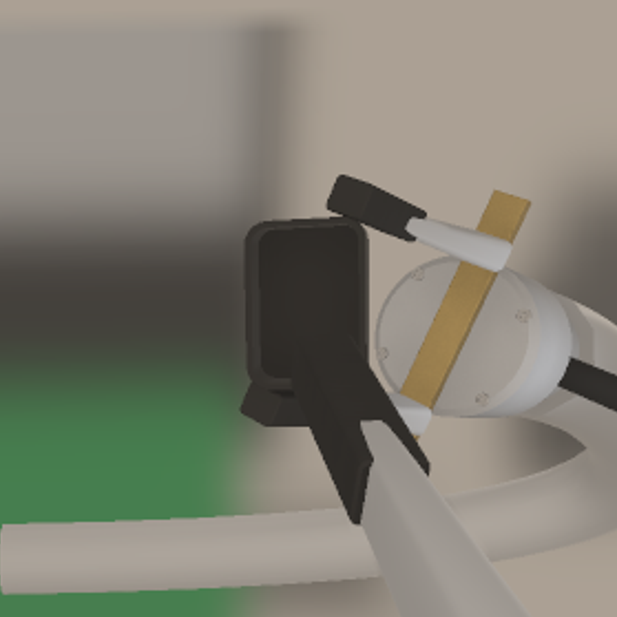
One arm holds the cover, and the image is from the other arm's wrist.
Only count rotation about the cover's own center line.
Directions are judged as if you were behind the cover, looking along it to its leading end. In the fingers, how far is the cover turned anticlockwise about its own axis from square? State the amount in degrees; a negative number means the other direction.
-23.7
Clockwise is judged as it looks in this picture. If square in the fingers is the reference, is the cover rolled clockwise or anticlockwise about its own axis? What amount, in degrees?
anticlockwise, 23.7°
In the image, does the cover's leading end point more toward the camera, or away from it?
toward
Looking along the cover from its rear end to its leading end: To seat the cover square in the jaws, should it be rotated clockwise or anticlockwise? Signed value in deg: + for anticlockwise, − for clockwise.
+23.7
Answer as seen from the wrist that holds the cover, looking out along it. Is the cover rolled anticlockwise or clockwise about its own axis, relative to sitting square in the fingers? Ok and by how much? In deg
clockwise, 23.7°
